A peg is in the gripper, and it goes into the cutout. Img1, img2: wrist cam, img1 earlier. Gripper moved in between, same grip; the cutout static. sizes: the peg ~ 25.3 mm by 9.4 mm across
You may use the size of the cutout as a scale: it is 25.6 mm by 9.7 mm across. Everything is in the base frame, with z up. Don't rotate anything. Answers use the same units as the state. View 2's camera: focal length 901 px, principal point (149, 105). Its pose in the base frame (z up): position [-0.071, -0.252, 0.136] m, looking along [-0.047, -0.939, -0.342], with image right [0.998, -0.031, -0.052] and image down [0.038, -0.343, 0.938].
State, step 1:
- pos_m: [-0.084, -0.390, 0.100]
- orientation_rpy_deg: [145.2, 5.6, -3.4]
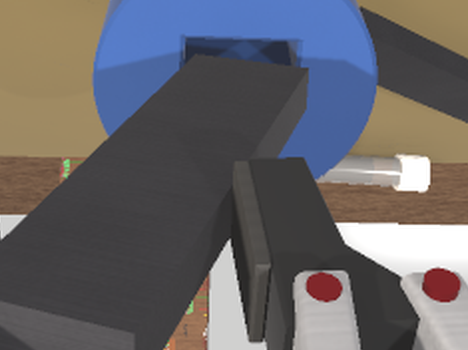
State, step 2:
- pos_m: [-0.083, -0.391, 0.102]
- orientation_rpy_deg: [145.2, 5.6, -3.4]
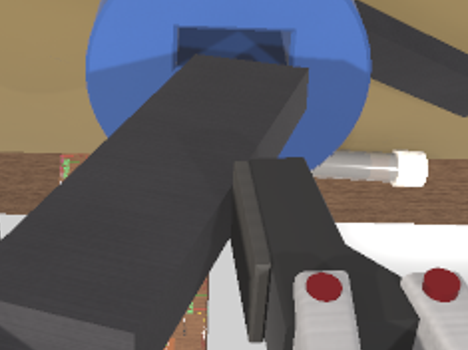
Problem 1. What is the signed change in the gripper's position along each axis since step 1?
[0.001, -0.001, 0.002]
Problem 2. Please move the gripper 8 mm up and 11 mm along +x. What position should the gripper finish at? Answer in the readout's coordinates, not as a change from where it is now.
[-0.072, -0.391, 0.110]
